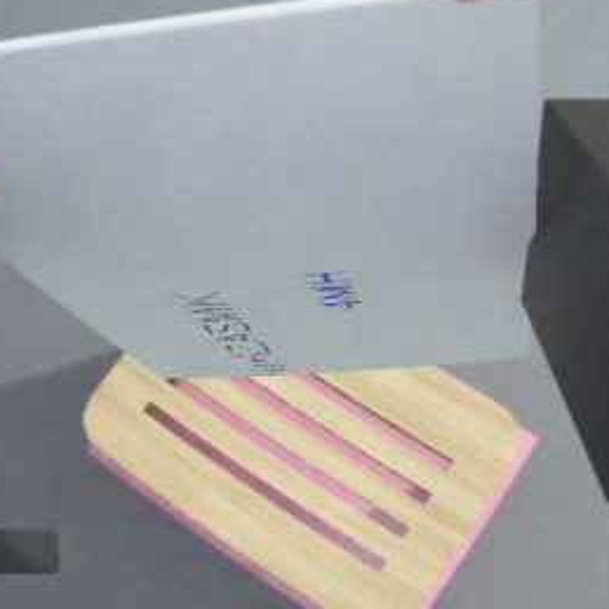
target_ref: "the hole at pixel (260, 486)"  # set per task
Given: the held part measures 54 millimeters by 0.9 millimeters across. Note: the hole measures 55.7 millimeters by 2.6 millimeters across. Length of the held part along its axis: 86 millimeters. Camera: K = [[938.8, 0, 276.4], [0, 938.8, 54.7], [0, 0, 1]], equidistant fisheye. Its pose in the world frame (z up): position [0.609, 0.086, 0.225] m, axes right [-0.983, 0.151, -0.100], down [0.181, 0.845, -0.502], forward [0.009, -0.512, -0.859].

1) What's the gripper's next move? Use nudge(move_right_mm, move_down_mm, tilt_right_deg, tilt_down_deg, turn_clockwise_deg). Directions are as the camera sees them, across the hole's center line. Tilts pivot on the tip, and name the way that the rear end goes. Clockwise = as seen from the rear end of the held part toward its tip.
nudge(-17.1, 13.6, 8, 4, 35)
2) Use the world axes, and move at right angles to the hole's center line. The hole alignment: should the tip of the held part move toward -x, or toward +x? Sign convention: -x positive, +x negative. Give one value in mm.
-18.9
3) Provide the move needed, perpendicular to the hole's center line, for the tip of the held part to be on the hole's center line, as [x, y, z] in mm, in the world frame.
[18.9, 10.9, 0.0]
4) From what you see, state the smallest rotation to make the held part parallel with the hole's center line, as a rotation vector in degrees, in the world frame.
[-5, -7, 0]
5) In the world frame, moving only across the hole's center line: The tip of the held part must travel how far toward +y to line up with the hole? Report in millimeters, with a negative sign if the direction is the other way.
10.9
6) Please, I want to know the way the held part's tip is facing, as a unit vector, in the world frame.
[-0.12, 0.08, -0.99]
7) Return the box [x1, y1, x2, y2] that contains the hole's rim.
[141, 400, 387, 572]
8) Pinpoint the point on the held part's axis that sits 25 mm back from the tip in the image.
x=305, y=318
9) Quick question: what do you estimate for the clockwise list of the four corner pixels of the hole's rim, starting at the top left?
x=149, y=400, x=387, y=560, x=379, y=572, x=141, y=410
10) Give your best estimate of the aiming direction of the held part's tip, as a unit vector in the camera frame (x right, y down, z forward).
[0.23, 0.54, 0.81]
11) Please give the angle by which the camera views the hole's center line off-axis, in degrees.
8 degrees
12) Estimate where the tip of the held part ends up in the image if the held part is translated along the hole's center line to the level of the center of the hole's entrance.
x=349, y=415
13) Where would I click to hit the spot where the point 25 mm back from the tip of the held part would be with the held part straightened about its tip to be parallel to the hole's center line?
x=332, y=329
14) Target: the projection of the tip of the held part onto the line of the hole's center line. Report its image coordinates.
x=221, y=463
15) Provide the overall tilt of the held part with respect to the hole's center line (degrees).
8 degrees
